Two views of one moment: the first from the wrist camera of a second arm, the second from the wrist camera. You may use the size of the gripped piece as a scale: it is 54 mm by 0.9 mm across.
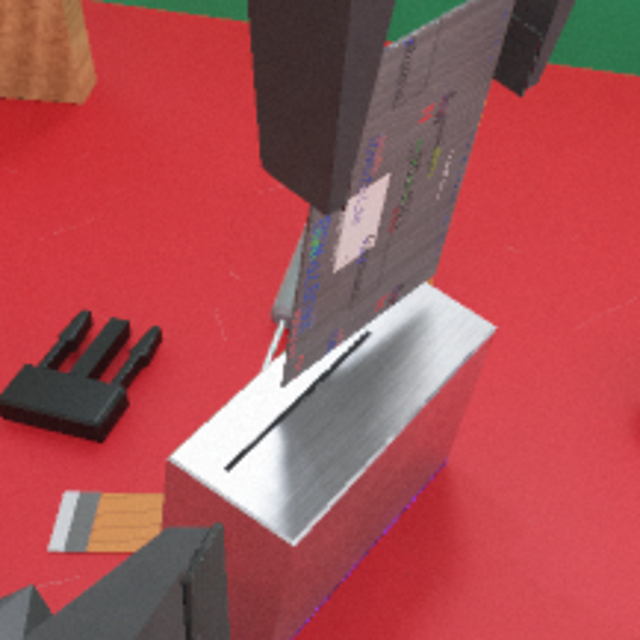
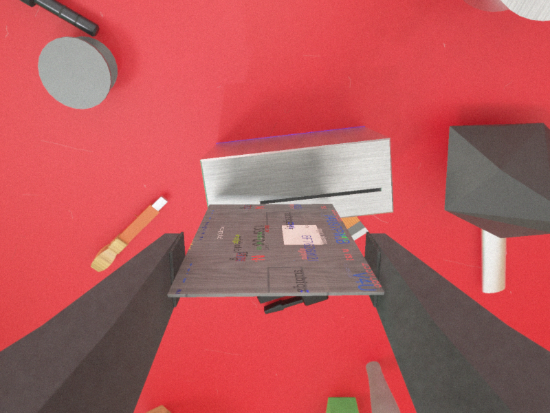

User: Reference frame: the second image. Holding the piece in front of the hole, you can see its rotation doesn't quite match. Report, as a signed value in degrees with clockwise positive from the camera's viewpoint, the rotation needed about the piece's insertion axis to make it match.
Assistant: -7 degrees
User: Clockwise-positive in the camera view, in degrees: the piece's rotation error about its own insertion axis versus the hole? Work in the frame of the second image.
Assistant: 7°
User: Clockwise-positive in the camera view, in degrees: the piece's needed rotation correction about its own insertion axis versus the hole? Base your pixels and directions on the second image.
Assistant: -7°
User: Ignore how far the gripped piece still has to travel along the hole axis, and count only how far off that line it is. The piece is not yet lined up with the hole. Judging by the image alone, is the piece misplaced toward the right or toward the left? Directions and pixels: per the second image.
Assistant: Toward the left
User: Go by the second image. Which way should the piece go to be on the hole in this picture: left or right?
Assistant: right
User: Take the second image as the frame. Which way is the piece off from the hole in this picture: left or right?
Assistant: left
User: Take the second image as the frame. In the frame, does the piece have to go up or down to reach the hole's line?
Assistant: It has to go up in the frame.
